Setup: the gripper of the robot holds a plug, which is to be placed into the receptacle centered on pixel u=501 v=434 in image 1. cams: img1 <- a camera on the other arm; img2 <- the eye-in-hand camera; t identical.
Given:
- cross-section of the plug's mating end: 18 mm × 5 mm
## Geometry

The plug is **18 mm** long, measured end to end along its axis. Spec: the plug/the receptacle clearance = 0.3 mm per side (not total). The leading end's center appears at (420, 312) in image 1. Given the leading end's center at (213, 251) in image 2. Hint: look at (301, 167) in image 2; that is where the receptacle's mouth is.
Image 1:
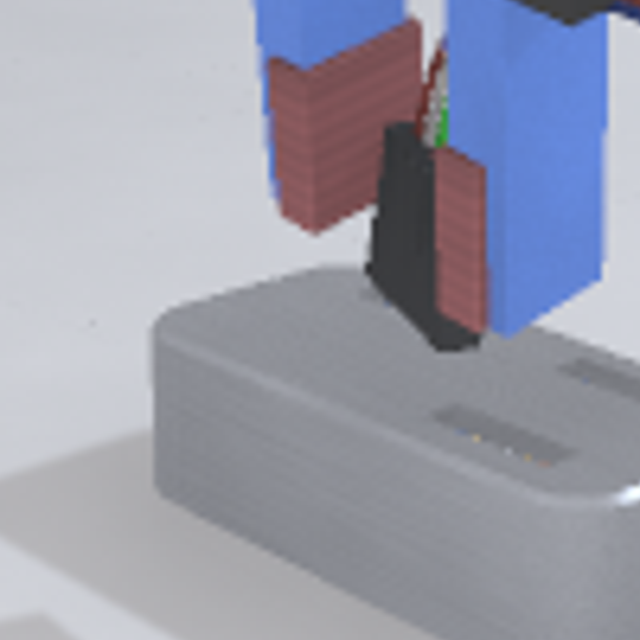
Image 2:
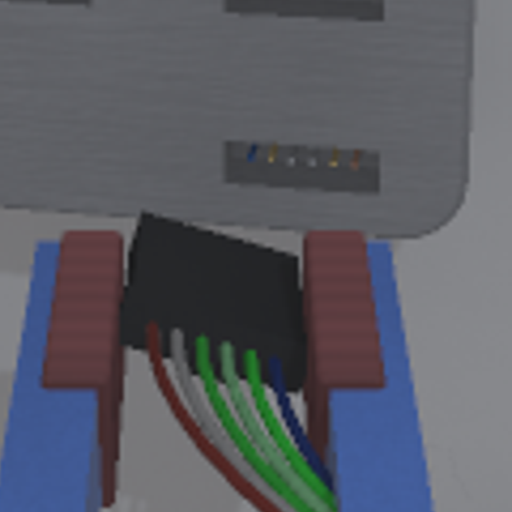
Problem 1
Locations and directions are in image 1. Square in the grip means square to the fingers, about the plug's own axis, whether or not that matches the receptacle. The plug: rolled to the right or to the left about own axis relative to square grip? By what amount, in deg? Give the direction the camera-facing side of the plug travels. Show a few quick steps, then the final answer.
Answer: Across its leading end, its midline runs from (400, 314) to (440, 310)
Square in the fingers, that would run from (403, 318) to (436, 307)
So it's rolled about 17° to the left
=> 17 deg left

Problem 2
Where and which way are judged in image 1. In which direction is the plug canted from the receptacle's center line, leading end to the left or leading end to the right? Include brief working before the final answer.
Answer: Leading end at (420, 312)
10 mm back along its center line: (433, 229)
If it were straight, that would be at (422, 224)
The difference has a component of 11.1 px to the right
At about 9.41 px/mm, that's 11.1 / 9.41 = 1.2 mm
Its rear end leans asin(1.2 / 10) = 7° that way, so its leading end points to the left
=> left

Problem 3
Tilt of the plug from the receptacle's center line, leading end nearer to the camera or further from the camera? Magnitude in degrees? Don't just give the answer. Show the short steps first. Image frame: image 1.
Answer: If it were straight, the plug would be seen about 70° from end-on
It's seen about 63° from end-on
Its rear end leans 70 - 63 = 7° nearer to the camera, so its leading end points further from the camera
=> 7 deg further

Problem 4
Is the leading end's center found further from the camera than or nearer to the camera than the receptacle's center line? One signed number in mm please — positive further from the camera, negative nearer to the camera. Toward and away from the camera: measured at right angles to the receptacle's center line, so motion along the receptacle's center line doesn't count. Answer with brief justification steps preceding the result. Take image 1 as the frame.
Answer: Image 1: leading end at (420, 312), receptacle at (501, 434)
Image 2: leading end at (213, 251), receptacle at (301, 167)
Let g be the gap along the axis, d the offset away from image 1's camera, and s the offset to the right in image 1
s ≈ -9.2 mm
In image 1 it looks 12.8 mm out along the axis: 0.92 g + 0.4 d + 0.01 s = 12.8
In image 2 it looks -7.1 mm across the axis (right is positive): -0.83 d + 0.56 s = -7.1
Solving: g = 13.0 mm, d = 2.3 mm
=> 2.3

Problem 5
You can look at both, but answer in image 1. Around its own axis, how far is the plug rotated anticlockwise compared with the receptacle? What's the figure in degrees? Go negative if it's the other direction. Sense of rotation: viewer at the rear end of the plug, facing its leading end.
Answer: -17

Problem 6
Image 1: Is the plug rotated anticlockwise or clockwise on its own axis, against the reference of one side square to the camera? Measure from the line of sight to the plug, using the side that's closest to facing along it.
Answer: anticlockwise

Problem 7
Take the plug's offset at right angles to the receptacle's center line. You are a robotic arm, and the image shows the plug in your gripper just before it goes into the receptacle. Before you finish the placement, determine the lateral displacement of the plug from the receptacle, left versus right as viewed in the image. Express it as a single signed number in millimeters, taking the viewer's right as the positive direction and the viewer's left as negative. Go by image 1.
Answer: -9.2 mm

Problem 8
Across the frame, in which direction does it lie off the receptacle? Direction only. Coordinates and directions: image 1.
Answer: left
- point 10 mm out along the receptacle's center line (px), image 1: (504, 349)
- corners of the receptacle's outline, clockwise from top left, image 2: (223, 140), (380, 151), (379, 195), (223, 183)
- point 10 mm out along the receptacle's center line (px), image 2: (291, 205)
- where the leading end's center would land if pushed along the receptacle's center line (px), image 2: (231, 199)
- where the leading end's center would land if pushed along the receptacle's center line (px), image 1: (417, 423)
